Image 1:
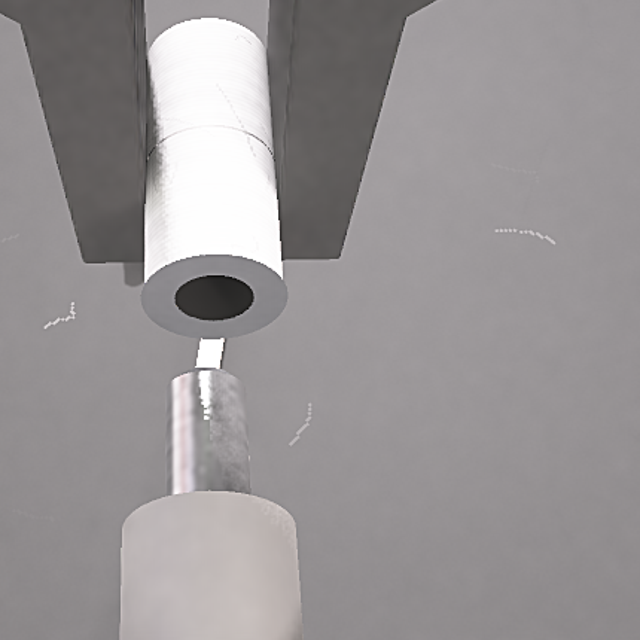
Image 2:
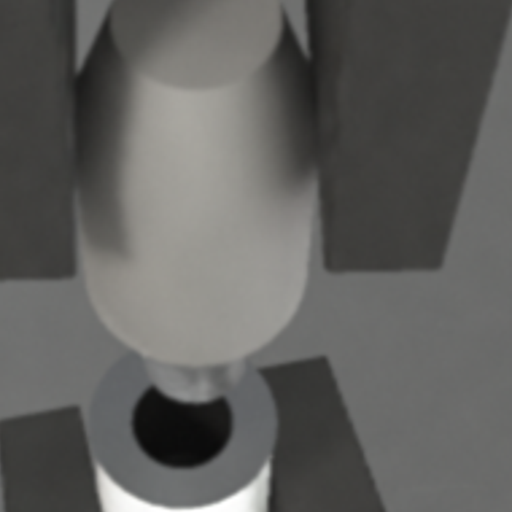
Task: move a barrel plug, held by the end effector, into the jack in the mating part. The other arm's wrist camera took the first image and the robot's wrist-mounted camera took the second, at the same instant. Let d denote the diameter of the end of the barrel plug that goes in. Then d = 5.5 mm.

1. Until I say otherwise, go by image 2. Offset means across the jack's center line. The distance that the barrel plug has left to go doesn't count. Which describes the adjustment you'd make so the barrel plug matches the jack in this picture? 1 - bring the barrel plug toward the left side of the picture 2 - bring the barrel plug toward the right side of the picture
1
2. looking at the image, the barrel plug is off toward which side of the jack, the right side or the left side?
the right side
